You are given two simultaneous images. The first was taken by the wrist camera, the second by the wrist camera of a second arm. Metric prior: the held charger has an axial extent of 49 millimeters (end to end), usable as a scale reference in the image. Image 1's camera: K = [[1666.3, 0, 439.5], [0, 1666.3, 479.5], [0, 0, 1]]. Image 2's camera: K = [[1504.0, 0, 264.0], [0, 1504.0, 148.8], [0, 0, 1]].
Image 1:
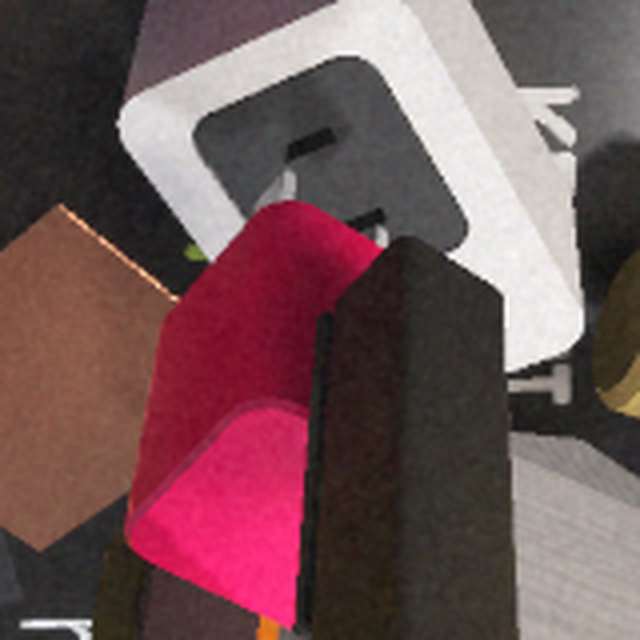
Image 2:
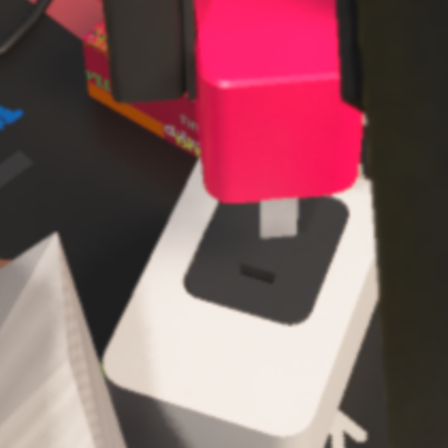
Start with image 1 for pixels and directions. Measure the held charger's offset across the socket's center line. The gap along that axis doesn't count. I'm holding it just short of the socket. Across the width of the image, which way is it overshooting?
To the left.

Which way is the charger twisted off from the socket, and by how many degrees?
Counterclockwise, 25.5°

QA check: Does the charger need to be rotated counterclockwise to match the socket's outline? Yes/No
No

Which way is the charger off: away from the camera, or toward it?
toward

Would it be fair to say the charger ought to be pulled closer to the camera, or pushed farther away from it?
pushed

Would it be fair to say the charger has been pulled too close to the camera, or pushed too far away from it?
pulled
